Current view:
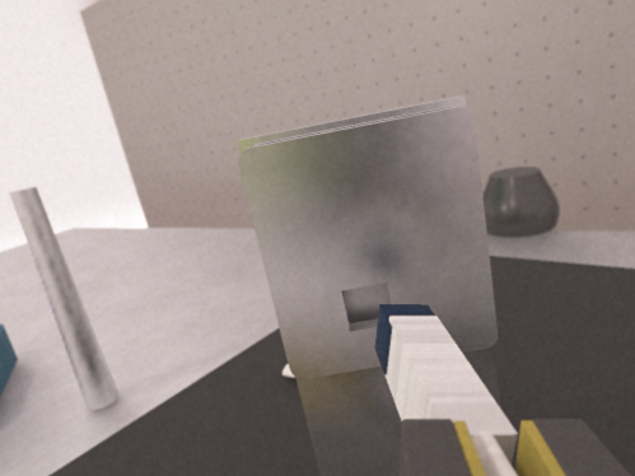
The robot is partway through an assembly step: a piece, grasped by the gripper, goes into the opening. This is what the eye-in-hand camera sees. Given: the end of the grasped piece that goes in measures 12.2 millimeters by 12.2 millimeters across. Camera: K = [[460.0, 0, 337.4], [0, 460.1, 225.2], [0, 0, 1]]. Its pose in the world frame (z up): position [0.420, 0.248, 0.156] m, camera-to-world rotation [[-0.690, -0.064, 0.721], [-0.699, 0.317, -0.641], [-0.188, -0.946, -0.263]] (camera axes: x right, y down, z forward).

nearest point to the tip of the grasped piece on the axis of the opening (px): x=374, y=349

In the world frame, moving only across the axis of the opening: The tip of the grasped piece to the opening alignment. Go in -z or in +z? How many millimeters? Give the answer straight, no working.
-z, 5 mm
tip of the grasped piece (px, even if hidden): x=400, y=325

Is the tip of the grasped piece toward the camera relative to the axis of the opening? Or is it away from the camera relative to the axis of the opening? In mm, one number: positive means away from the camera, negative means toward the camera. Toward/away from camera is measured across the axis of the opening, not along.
-5

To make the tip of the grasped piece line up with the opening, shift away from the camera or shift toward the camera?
away
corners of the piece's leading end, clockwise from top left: x=380, y=304, x=425, y=304, x=420, y=345, x=375, y=345

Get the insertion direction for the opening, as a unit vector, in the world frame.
[0.71, -0.70, 0.00]
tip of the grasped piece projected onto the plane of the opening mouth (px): x=390, y=287
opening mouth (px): x=368, y=307
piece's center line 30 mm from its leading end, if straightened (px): x=421, y=402

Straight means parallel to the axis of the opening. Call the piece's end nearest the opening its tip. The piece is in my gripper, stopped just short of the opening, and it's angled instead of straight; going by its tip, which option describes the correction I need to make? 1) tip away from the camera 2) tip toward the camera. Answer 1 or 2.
1

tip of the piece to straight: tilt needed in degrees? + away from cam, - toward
+3°

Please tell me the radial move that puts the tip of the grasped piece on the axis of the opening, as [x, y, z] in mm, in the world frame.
[5.3, 5.4, -5.3]

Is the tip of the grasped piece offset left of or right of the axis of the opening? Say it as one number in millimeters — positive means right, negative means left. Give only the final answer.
8

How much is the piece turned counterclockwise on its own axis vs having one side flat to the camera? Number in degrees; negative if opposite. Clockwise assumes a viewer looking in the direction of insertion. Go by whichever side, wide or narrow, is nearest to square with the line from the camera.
-30
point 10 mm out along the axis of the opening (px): x=370, y=323

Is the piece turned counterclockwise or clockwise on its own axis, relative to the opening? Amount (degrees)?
clockwise, 15 degrees
